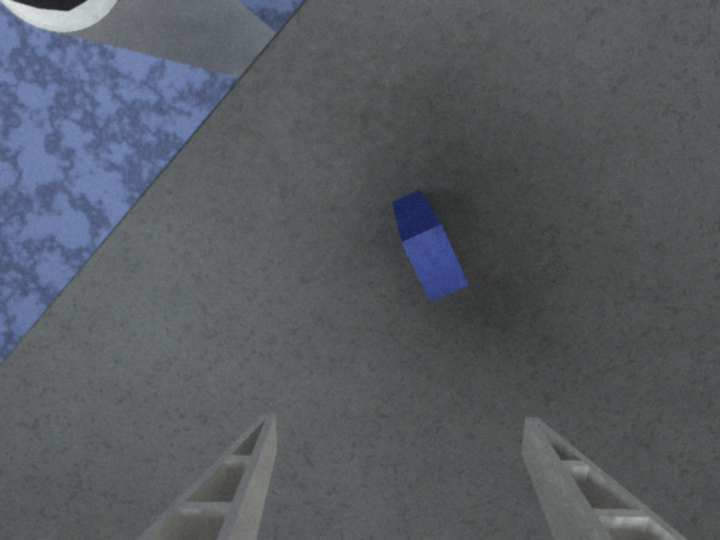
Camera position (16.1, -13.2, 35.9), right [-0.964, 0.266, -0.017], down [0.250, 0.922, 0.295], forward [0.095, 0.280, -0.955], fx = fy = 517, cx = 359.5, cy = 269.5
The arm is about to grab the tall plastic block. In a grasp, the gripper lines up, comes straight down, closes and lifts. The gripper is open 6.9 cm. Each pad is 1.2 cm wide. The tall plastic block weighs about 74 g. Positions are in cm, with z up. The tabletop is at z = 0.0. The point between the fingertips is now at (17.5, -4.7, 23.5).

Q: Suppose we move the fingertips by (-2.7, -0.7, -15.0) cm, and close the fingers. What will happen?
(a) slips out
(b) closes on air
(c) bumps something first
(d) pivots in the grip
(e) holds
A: e
